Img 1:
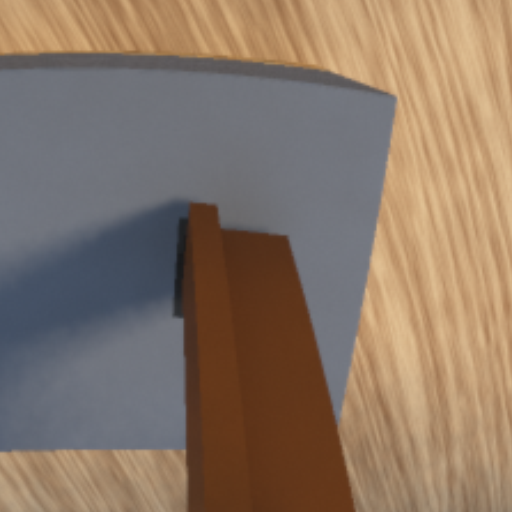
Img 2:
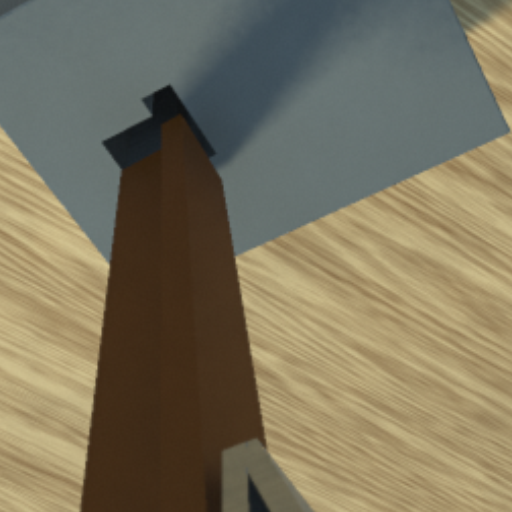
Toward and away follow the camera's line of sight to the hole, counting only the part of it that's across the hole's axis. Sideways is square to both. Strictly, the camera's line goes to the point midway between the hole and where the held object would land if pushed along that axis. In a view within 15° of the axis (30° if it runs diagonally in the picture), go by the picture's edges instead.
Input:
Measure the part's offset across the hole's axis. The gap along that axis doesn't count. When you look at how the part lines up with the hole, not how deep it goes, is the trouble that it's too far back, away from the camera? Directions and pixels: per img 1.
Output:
No
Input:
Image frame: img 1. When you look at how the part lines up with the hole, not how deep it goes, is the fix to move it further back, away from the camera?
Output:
Yes
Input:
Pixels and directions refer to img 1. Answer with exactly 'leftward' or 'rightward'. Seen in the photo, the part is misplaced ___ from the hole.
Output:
rightward
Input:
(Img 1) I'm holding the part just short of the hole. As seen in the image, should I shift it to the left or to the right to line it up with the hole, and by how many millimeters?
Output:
To the left, 2.6 mm
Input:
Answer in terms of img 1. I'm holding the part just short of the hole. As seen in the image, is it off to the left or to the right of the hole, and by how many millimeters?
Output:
To the right, 2.6 mm
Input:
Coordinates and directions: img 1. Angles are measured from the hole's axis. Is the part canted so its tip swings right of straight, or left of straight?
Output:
Right
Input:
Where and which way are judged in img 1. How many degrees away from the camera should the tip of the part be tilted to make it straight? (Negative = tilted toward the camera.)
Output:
4°
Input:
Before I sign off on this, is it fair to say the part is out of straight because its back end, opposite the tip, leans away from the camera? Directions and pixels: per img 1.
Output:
Yes
